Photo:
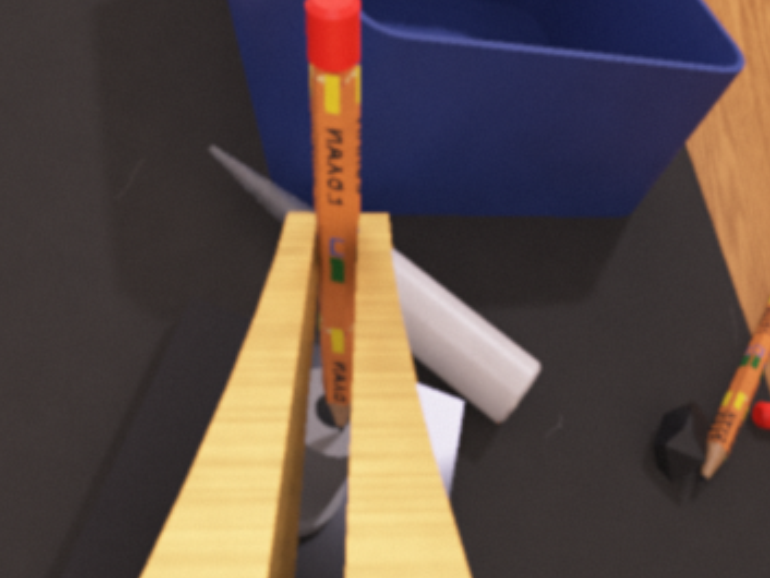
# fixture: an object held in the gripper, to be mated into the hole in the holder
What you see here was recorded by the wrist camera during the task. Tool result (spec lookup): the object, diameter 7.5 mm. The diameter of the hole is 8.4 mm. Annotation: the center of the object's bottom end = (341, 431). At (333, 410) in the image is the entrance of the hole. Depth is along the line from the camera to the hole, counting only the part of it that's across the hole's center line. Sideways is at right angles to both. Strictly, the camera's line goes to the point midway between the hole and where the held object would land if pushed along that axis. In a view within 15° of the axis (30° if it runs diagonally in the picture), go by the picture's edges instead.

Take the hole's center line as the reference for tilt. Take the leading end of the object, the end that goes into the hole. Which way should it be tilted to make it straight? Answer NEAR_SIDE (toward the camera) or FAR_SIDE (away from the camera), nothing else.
NEAR_SIDE
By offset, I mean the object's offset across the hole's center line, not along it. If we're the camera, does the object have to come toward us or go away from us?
away from us
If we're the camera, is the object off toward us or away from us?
toward us
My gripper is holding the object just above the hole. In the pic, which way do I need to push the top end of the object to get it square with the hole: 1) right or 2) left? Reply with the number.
1
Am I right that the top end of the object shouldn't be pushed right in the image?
No
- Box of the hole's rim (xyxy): [314, 392, 352, 428]
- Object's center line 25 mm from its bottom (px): (340, 361)
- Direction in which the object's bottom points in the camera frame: [-0.04, 0.77, 0.63]
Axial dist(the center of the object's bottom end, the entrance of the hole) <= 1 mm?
Yes
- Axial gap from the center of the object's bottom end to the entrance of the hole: 0 mm
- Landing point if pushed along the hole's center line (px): (341, 431)
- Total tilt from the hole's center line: 19°
